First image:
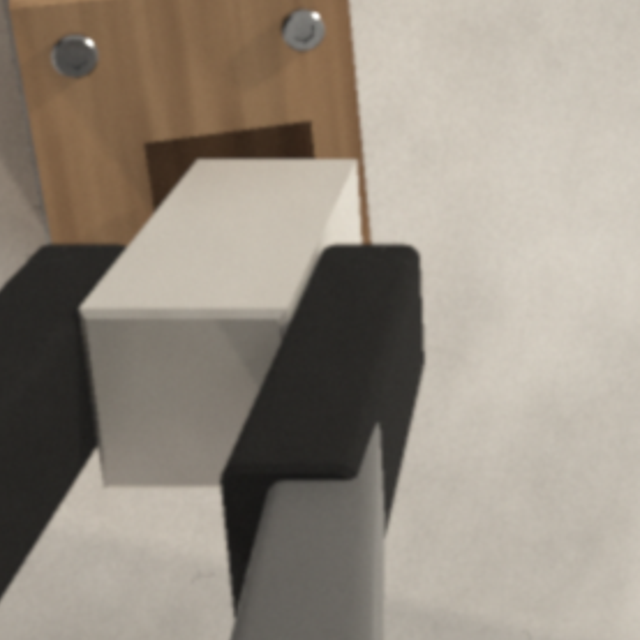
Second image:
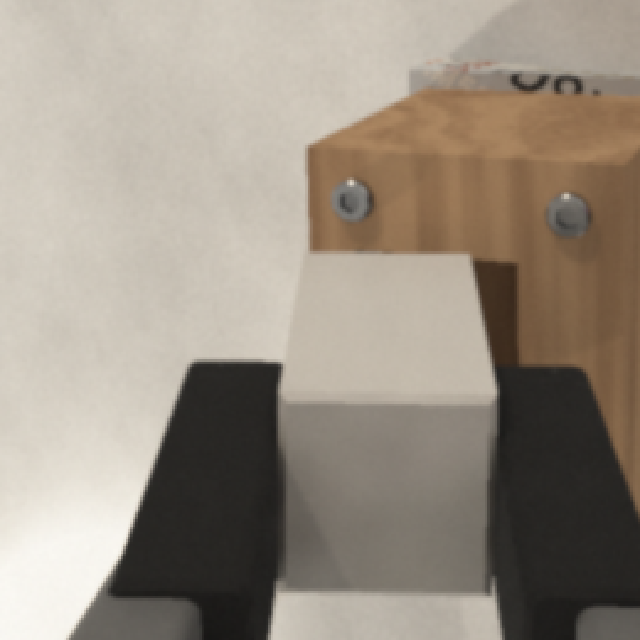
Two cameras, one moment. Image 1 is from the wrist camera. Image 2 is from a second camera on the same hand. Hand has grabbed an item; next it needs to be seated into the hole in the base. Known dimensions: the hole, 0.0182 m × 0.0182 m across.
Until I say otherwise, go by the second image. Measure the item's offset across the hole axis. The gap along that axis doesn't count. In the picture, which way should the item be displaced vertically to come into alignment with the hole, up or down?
Down

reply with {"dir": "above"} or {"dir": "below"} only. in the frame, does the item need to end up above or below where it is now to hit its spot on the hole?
{"dir": "below"}

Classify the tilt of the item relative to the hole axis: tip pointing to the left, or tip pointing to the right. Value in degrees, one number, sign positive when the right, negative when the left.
-20.3

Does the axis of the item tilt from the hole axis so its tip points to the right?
No

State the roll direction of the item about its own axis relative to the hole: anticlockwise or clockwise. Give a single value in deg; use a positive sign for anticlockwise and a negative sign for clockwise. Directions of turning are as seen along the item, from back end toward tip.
-2.0
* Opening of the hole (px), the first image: (238, 208)
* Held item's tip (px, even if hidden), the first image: (284, 231)
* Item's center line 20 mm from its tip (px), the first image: (243, 306)
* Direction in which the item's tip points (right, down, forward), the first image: [0.00, -0.35, 0.94]
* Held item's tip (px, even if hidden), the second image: (385, 330)
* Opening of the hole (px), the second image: (436, 338)
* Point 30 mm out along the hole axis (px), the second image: (330, 443)
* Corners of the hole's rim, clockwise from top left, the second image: (355, 249), (518, 263), (519, 428), (359, 408)
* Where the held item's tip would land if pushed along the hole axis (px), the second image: (399, 317)
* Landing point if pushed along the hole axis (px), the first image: (277, 218)
